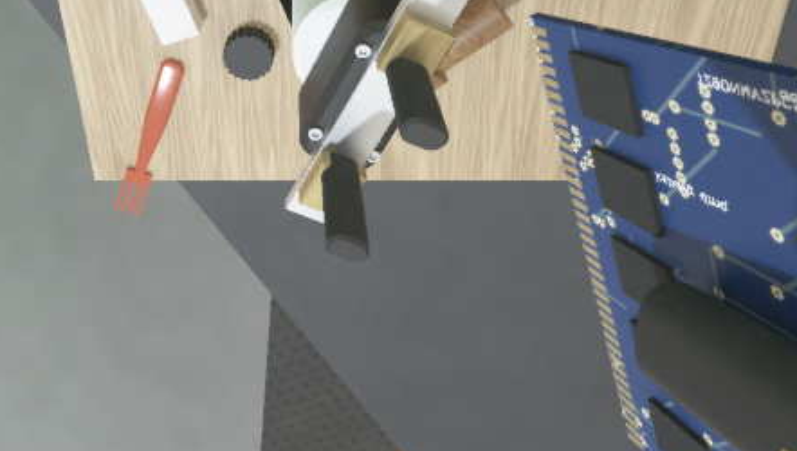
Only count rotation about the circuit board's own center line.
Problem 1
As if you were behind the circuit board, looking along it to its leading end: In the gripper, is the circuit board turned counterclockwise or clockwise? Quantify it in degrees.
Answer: 19.6 deg counterclockwise
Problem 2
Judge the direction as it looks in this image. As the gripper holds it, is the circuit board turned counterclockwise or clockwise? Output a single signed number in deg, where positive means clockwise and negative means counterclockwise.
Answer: -19.6
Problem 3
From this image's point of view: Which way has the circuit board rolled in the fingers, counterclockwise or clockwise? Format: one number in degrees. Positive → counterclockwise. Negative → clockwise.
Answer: 19.6
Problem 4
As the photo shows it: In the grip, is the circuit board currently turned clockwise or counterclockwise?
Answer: counterclockwise
